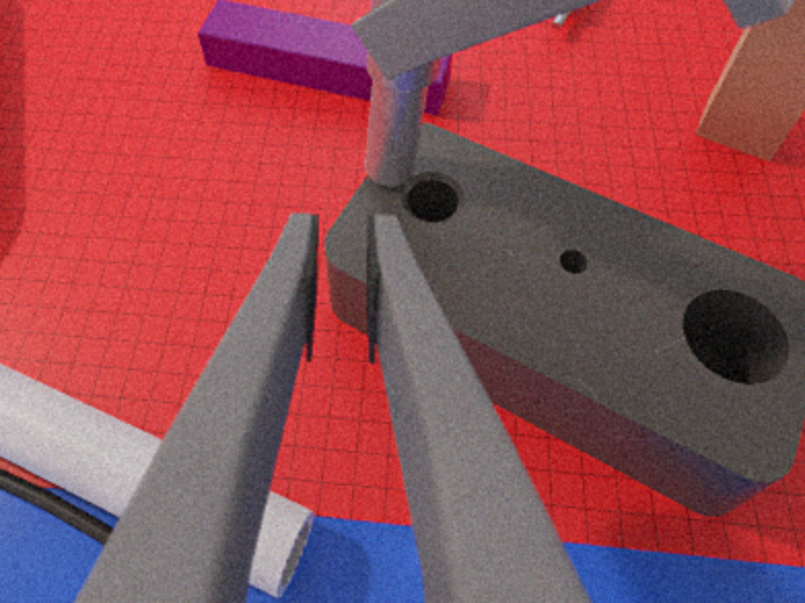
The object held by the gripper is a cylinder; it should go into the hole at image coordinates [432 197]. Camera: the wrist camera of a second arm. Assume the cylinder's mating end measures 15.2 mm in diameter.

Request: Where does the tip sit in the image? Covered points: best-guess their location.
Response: [388, 169]
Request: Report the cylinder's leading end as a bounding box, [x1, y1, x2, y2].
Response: [368, 154, 409, 185]
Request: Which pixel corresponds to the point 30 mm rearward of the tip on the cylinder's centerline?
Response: [398, 99]
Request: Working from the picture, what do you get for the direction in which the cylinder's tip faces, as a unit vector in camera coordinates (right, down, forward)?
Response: [-0.05, 0.68, 0.73]
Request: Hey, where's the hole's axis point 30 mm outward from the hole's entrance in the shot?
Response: [439, 135]
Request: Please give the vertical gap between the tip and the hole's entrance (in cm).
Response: 0.1 cm
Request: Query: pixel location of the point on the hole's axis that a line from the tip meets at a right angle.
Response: [432, 195]
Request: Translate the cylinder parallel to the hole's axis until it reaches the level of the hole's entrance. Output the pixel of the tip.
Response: [388, 171]
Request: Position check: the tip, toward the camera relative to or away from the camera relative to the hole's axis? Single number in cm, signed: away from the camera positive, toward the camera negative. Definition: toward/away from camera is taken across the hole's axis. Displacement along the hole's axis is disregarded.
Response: 0.8
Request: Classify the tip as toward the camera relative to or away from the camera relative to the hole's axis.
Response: away
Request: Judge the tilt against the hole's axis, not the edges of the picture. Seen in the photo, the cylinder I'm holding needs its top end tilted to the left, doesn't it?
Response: Yes
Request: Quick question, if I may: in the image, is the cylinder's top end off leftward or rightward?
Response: It is off 4° rightward.
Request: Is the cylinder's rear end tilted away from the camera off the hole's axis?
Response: yes
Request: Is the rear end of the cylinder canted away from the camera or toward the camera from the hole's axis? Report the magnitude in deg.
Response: away, 6°
